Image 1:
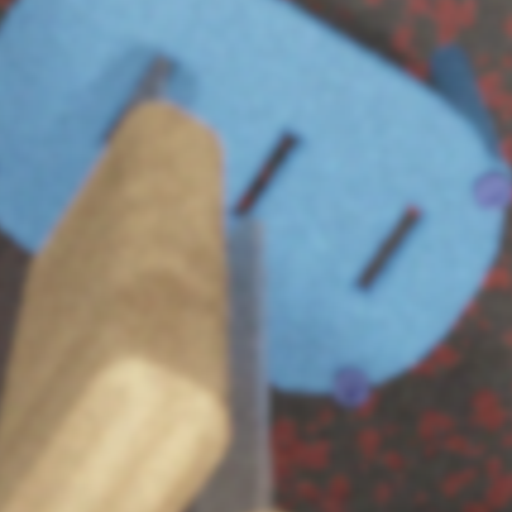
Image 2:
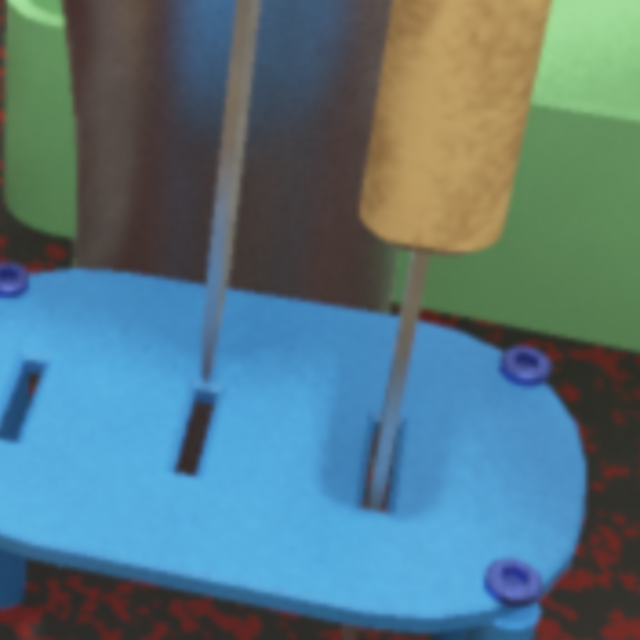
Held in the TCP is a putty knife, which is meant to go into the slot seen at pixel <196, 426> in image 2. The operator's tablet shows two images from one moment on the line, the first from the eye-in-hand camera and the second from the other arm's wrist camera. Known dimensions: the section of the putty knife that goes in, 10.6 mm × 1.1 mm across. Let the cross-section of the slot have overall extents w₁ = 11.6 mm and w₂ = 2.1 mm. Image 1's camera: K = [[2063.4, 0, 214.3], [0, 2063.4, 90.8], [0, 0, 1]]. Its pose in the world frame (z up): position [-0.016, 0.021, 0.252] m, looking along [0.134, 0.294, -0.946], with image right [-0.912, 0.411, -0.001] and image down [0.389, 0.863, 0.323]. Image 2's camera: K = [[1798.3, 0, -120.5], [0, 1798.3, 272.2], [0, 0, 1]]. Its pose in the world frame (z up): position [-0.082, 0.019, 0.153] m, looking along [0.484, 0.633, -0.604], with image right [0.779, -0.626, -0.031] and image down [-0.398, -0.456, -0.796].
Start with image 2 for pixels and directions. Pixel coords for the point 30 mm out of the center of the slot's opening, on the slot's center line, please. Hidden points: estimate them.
(225, 144)
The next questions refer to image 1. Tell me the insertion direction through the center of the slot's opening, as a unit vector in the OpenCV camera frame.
[0.00, -0.32, 0.95]
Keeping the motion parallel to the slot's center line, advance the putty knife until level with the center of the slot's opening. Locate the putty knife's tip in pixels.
(235, 223)
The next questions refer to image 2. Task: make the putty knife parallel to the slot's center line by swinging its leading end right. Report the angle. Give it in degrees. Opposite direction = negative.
0
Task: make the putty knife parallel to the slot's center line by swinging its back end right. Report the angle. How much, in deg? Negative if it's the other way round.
0
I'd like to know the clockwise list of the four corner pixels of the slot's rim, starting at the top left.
(195, 383), (218, 387), (197, 472), (172, 468)
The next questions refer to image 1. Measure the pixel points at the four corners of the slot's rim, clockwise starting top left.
(286, 131), (302, 141), (244, 226), (228, 216)
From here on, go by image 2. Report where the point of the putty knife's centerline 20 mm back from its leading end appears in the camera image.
(228, 184)
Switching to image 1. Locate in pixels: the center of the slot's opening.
(265, 179)
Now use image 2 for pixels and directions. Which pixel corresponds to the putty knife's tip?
(208, 369)
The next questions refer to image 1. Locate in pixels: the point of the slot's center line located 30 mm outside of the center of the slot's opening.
(272, 294)
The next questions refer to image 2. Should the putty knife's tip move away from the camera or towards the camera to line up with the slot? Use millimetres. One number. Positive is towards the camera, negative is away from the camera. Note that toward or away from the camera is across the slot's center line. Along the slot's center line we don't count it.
6
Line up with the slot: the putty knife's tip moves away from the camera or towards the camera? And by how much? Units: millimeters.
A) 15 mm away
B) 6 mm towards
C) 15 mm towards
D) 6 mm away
B
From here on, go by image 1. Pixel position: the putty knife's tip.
(236, 229)
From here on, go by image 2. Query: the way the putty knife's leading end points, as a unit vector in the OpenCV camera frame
[0.02, 0.81, 0.58]
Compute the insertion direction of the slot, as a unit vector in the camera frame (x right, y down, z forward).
[0.03, 0.80, 0.60]
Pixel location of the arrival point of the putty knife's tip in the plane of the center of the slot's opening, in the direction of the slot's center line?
(207, 384)
